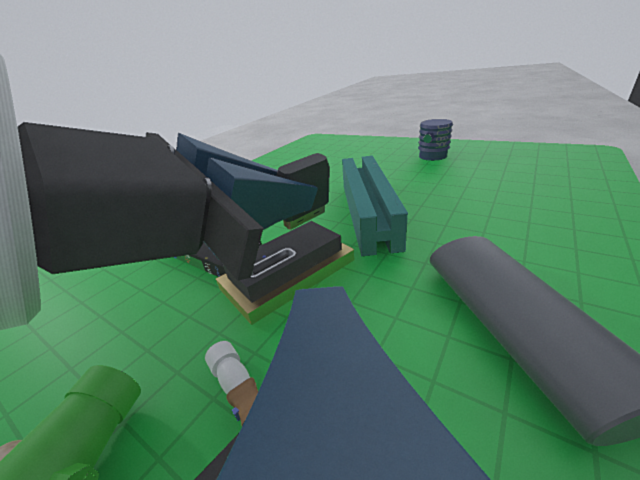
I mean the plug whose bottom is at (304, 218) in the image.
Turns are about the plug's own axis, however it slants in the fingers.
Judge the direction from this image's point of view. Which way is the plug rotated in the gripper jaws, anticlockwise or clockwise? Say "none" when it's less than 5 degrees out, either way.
none
